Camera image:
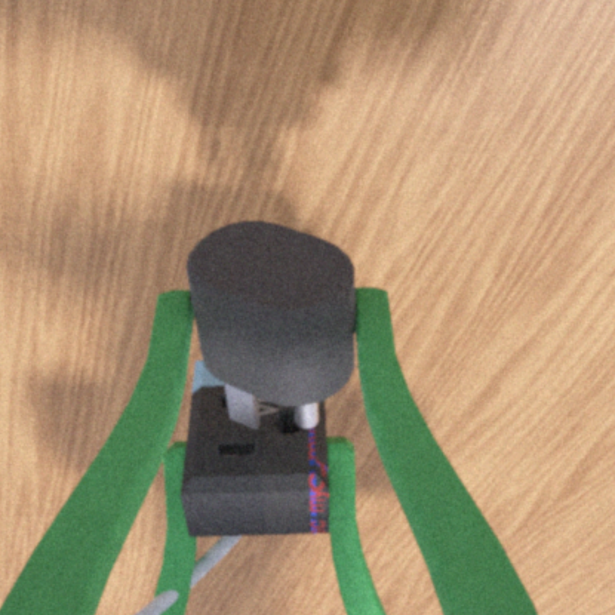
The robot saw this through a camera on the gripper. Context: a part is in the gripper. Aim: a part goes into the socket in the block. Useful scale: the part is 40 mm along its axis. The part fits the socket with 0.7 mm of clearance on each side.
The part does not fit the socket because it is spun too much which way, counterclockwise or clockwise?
clockwise
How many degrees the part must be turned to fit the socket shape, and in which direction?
30° counterclockwise
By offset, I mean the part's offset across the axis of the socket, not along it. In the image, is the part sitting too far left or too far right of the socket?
Right
